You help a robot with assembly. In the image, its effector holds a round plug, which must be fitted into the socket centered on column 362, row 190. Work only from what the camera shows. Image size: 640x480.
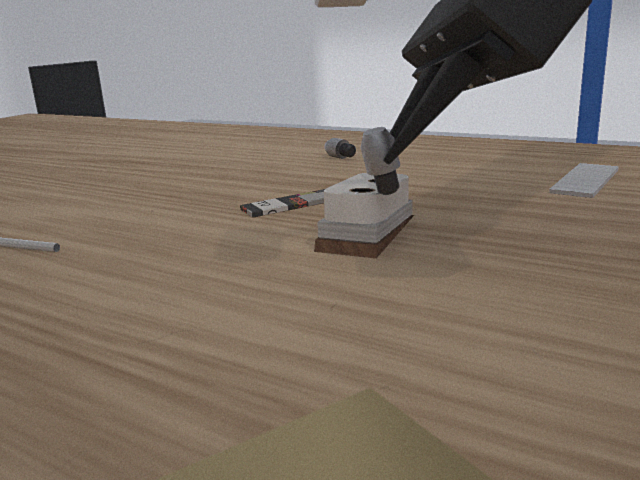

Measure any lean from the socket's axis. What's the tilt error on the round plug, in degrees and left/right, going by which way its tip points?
14° right
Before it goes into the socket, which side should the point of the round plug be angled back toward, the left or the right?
It should be angled back toward the left.
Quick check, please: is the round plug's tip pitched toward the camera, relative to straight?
No
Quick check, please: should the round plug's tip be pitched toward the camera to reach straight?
Yes
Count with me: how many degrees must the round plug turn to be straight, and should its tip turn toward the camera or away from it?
10 degrees, toward the camera.
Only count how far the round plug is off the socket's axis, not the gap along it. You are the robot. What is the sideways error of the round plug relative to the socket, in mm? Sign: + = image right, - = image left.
+15.5 mm
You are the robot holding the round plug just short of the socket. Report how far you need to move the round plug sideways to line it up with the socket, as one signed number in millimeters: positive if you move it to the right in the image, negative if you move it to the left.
-15.5 mm
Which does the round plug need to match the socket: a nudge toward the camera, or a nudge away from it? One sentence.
It needs a nudge away from the camera.
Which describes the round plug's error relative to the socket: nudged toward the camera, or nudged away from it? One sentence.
It's nudged toward the camera.
